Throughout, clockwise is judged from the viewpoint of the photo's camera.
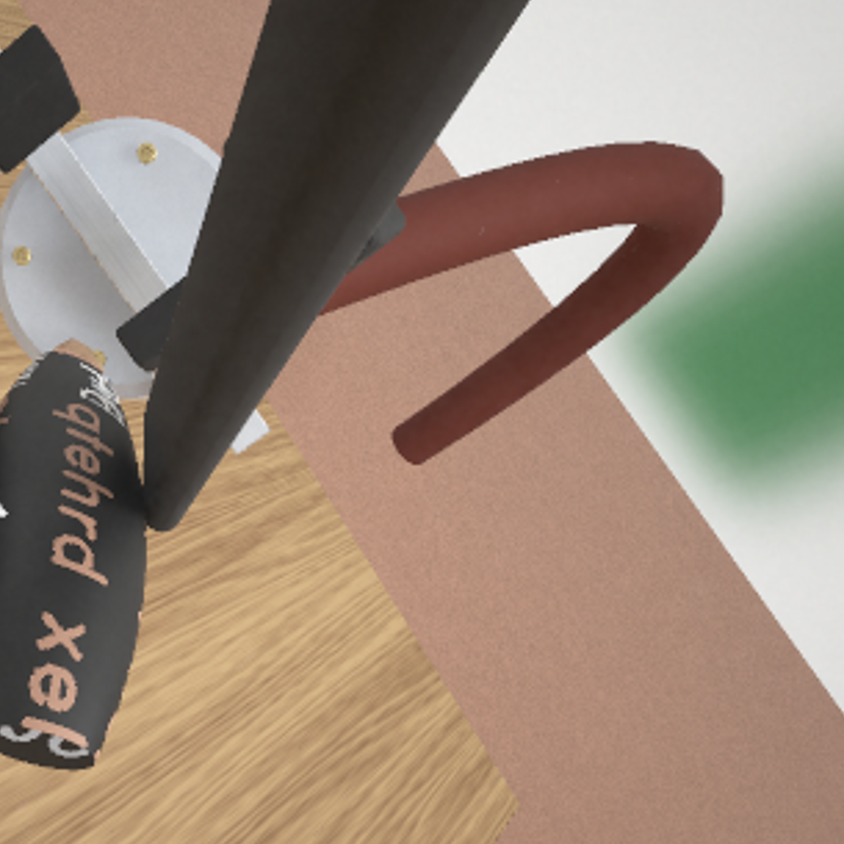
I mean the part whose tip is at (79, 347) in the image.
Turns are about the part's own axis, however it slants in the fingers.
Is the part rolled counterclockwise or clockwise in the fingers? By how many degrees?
Clockwise, 27°
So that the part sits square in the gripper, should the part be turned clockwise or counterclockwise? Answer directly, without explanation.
Counterclockwise
